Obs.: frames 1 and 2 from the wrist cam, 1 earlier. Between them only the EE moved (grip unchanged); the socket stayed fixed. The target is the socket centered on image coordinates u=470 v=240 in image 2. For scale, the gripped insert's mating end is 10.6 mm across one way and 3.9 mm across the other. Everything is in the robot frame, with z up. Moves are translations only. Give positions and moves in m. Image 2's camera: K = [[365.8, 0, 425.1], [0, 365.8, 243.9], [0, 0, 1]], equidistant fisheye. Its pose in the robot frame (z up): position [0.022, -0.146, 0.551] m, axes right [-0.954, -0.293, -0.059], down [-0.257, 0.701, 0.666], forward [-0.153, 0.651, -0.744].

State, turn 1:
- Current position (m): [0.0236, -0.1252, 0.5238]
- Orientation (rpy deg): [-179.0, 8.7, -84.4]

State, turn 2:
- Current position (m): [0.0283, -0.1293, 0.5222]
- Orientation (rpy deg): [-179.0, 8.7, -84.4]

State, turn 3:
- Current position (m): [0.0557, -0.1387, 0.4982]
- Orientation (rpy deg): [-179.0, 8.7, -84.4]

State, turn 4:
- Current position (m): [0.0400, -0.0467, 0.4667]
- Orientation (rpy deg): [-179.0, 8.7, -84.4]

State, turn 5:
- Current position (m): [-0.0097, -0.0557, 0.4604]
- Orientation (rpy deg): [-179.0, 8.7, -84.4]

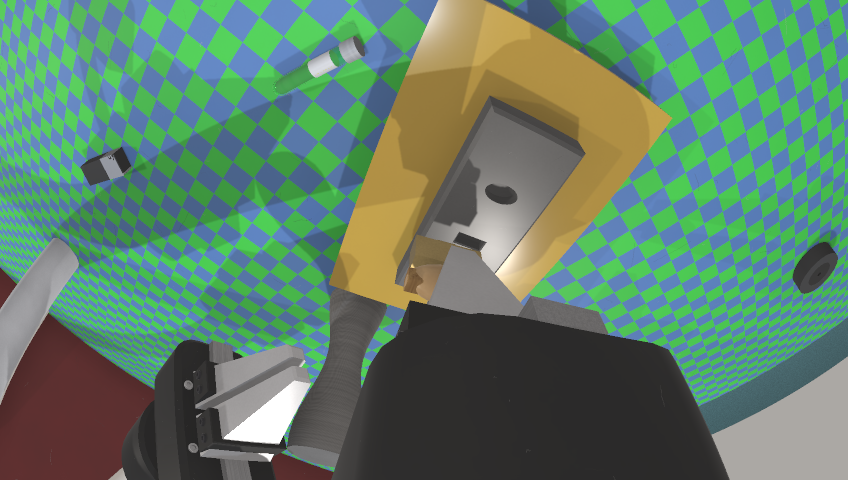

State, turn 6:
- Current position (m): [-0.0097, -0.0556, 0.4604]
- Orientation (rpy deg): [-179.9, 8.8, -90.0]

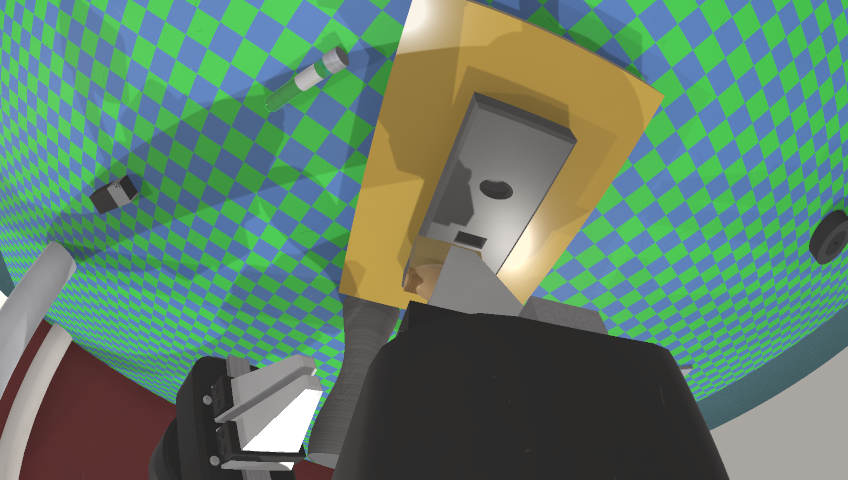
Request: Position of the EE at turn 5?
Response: [-0.0097, -0.0557, 0.4604]
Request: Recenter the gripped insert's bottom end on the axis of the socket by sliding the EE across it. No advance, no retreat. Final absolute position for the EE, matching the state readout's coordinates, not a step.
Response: [-0.0208, -0.0558, 0.4604]
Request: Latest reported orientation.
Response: [-179.9, 8.8, -90.0]
